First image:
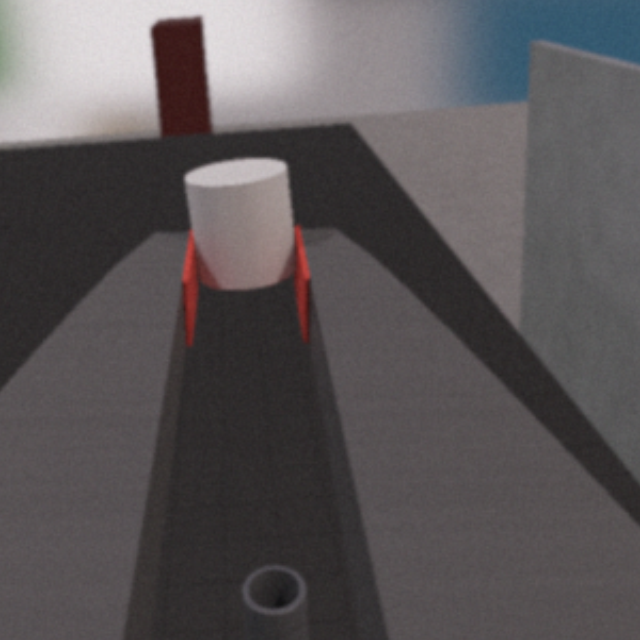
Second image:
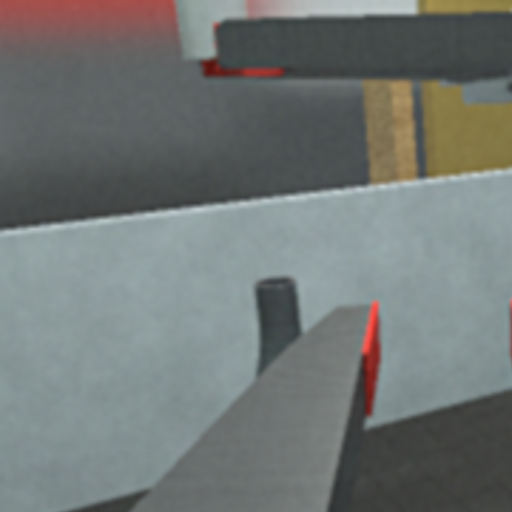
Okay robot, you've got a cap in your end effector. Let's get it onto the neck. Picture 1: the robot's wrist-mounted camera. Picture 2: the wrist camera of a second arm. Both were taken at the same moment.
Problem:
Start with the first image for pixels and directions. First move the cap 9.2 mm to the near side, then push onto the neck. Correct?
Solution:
Not yet. Swing the cap's top 3° right, pivoting on its leading end. Then make that move, and slide it straight on.
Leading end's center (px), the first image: (248, 271)
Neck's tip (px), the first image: (274, 588)
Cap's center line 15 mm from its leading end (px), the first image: (239, 199)
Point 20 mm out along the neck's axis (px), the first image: (268, 510)
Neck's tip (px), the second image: (275, 281)
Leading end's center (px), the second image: (218, 57)
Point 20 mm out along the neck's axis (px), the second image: (268, 219)
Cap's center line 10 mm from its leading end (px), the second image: (213, 21)
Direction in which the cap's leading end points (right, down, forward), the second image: [0.06, 0.95, 0.29]
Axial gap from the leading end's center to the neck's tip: 69.0 mm
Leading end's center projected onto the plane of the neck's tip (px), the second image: (246, 286)
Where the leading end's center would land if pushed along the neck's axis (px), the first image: (269, 557)
